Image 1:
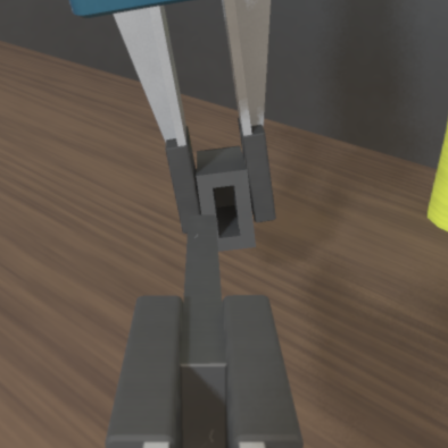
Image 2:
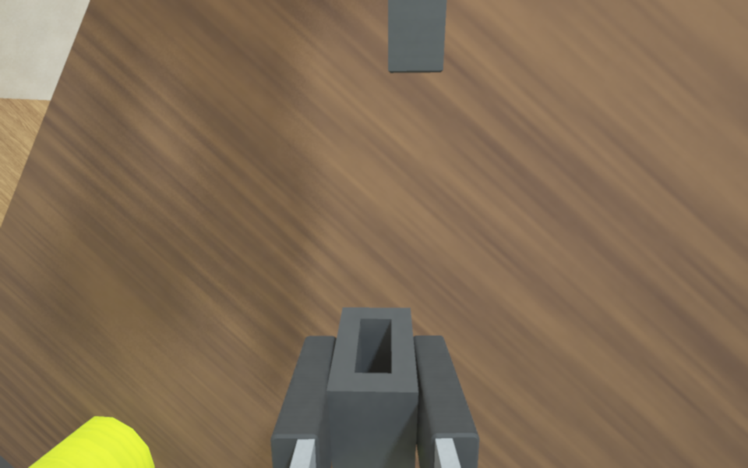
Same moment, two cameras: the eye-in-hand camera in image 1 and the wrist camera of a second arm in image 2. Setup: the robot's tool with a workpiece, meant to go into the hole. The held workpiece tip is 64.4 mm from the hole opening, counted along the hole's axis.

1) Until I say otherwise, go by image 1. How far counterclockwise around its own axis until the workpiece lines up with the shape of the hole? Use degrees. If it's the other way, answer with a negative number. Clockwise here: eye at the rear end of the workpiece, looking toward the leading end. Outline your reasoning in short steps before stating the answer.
Across its leading end, its midline runs from (188, 248) to (215, 248)
Matched to the hole, that would run from (189, 249) to (215, 246)
So it's rolled about 7° clockwise
Answer: 7
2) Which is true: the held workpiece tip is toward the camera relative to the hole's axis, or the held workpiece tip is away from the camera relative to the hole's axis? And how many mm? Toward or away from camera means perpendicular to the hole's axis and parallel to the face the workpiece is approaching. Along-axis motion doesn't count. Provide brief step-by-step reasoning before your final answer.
Image 1: leading end at (202, 248), hole at (226, 212)
Image 2: leading end at (418, 72), hole at (374, 343)
Let g be the gap along the axis, d the offset away from image 1's camera, and s the offset to the right in image 1
s ≈ -9.0 mm
In image 1 it looks 9.4 mm out along the axis: 0.34 g + 0.94 d + 0.05 s = 9.4
In image 2 it looks 42.3 mm out along the axis: 0.79 g + 0.61 d + 0.06 s = 42.3
Solving: g = 64.0 mm, d = -12.7 mm
Answer: toward, 12.7 mm
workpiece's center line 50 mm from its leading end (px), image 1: (203, 347)
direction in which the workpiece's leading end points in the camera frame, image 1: [0.01, -0.26, 0.97]
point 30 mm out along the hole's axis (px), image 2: (373, 235)
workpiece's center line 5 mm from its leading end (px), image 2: (419, 37)
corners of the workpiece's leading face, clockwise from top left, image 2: (388, 73), (401, 72), (442, 71), (443, 72)
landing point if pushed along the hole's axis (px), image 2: (409, 381)
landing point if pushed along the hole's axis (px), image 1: (201, 183)
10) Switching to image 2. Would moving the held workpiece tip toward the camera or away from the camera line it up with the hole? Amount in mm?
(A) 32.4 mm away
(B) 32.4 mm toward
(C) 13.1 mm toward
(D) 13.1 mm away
D
